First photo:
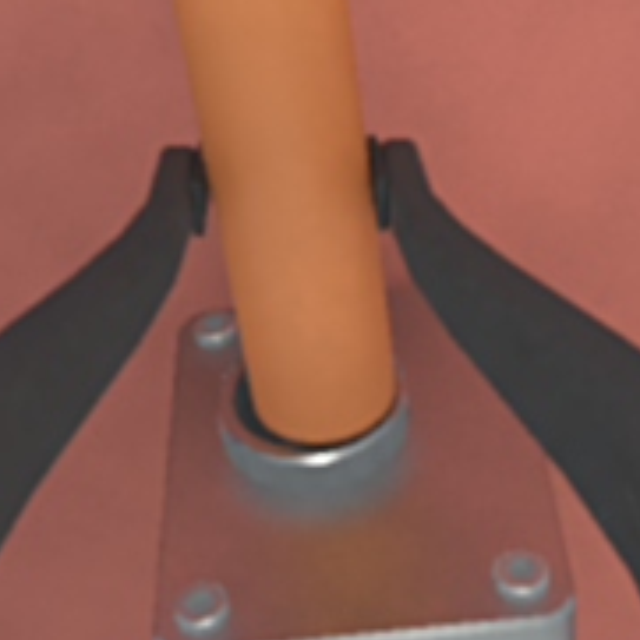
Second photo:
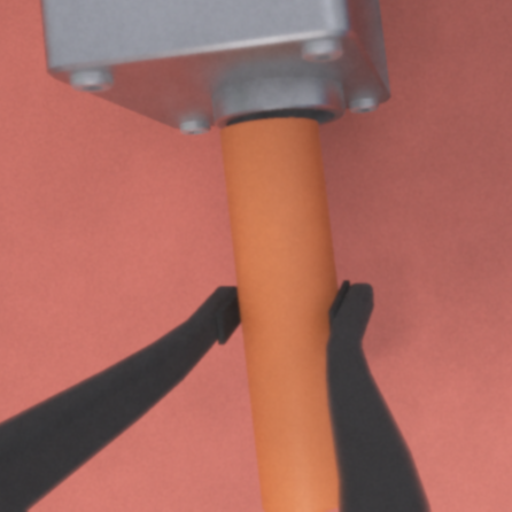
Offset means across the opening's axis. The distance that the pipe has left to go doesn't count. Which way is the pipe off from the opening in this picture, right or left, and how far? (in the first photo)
Right, 2 mm
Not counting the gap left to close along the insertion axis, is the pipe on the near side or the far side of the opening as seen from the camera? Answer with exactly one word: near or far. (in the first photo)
near
